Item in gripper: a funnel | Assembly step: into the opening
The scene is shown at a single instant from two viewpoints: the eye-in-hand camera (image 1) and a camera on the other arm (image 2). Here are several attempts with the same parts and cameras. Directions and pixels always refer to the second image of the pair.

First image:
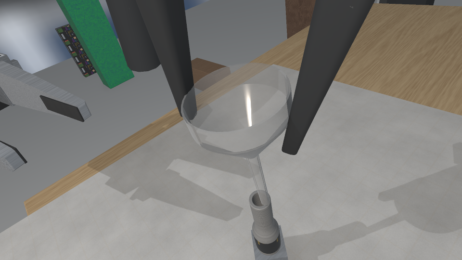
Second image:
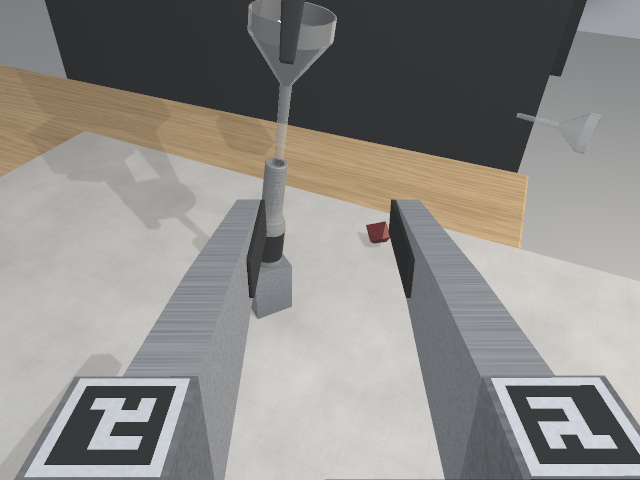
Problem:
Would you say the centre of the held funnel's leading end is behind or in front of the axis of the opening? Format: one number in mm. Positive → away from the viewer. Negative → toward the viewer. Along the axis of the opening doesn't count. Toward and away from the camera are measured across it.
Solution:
4
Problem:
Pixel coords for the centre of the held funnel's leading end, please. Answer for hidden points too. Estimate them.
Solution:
[278, 157]
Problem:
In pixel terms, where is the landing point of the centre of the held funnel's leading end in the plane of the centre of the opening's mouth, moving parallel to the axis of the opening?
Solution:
[278, 159]

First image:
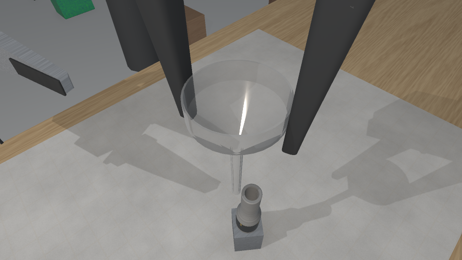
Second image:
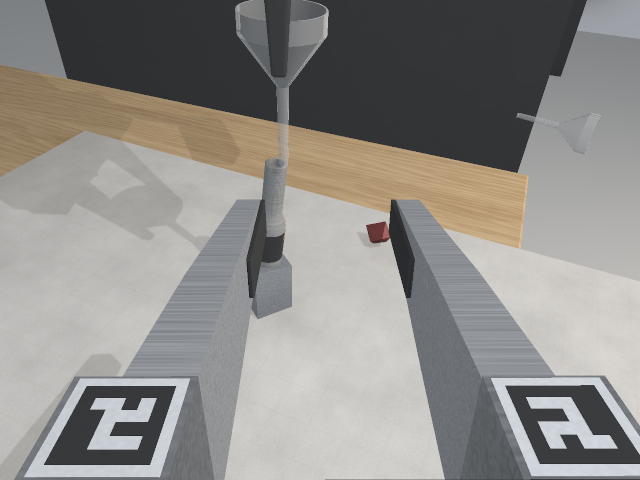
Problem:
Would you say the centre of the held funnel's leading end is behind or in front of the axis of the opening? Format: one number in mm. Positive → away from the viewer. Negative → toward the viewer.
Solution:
-9
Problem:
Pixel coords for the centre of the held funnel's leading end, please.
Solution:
[283, 163]
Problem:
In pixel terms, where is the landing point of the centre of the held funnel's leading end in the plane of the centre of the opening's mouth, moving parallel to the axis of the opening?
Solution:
[282, 170]

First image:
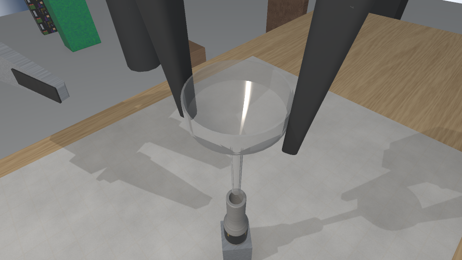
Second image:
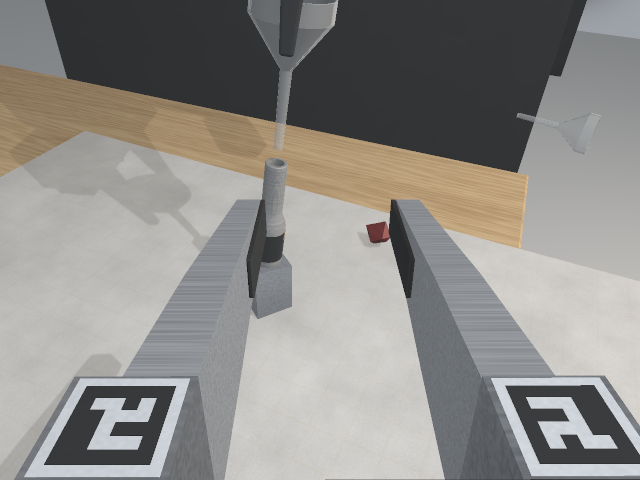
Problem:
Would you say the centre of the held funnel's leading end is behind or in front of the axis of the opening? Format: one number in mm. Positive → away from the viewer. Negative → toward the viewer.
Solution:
0
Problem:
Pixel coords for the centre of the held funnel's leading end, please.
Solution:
[278, 148]
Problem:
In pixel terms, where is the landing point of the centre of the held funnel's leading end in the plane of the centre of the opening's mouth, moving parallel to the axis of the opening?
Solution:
[276, 162]

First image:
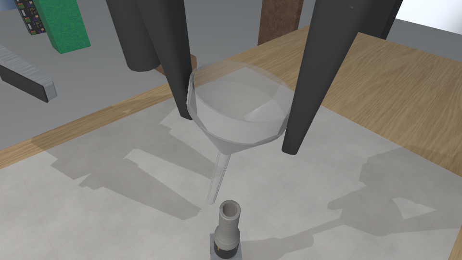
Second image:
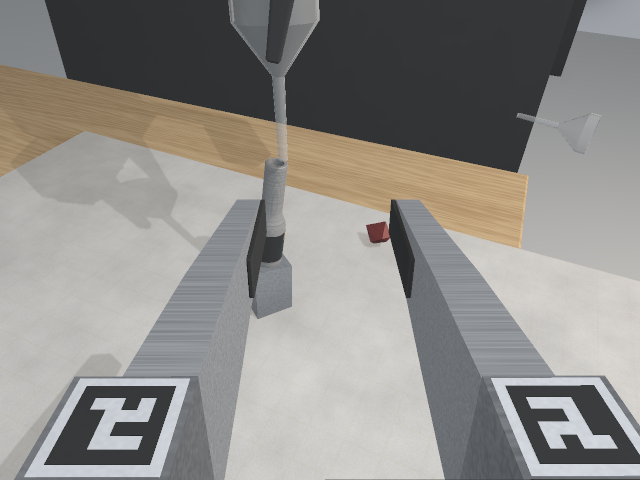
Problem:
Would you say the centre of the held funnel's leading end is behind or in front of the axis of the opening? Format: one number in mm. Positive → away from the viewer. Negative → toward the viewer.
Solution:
-11
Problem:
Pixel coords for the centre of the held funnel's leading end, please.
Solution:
[283, 159]
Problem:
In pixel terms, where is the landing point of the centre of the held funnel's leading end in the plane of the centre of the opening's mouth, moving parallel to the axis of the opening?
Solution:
[281, 172]

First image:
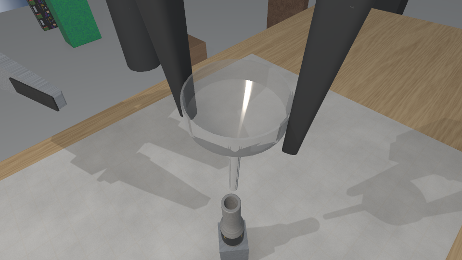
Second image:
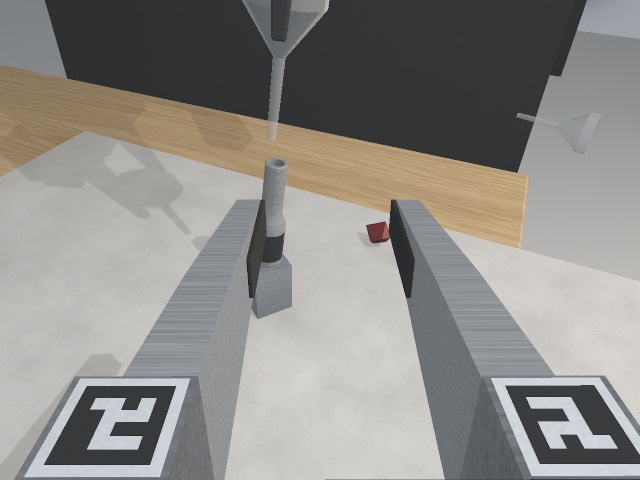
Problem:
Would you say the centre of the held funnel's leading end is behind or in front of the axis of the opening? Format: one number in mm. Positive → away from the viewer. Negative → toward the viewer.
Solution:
0
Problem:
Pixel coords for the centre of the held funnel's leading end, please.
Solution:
[271, 138]
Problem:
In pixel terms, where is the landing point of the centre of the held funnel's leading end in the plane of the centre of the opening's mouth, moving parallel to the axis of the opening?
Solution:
[269, 161]

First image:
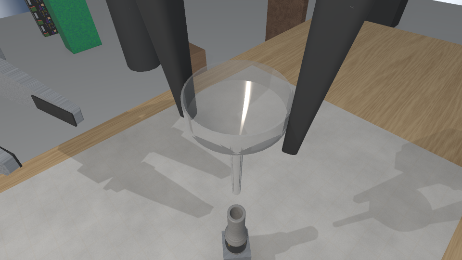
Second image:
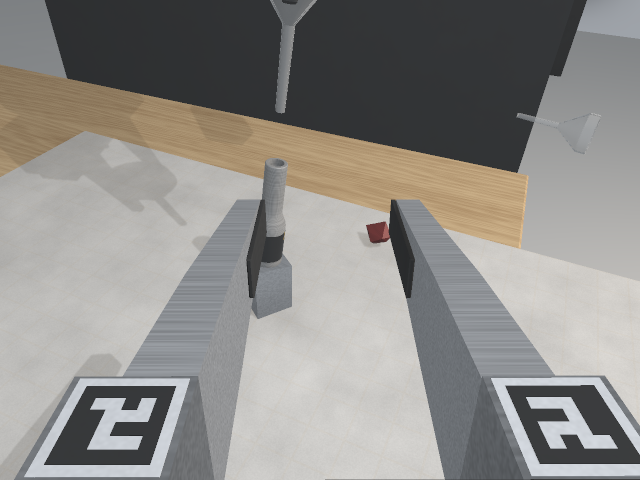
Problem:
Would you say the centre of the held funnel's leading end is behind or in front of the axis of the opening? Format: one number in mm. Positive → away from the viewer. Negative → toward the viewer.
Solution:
-1
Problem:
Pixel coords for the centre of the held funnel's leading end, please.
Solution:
[280, 111]
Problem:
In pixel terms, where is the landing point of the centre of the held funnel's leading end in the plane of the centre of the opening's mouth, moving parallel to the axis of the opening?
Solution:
[274, 163]
